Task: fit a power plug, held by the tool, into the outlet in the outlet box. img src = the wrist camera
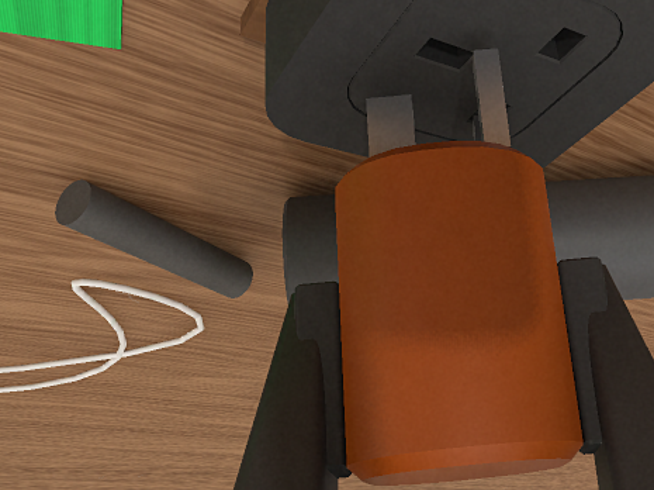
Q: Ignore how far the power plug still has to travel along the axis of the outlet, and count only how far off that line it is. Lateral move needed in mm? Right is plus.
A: 9.5 mm
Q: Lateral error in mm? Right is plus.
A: -9.5 mm
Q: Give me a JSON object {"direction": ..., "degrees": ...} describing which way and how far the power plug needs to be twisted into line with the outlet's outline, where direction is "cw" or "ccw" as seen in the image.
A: {"direction": "cw", "degrees": 35}
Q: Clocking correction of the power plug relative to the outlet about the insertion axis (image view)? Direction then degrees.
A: CW 35 deg
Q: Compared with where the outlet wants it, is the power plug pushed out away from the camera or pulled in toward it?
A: Pushed out
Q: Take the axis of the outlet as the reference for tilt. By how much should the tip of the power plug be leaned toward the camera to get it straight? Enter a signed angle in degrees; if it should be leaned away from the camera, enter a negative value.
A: -7°
